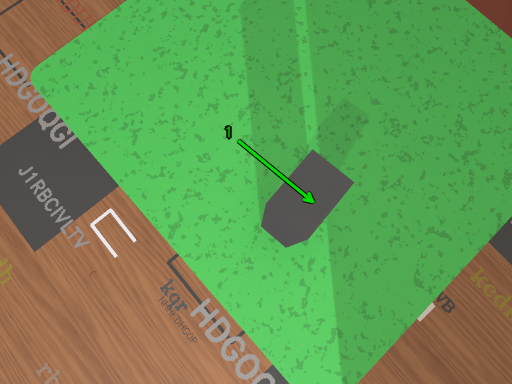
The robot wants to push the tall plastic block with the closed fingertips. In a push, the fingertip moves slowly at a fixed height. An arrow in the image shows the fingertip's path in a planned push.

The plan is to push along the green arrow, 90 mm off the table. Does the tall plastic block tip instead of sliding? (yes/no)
yes
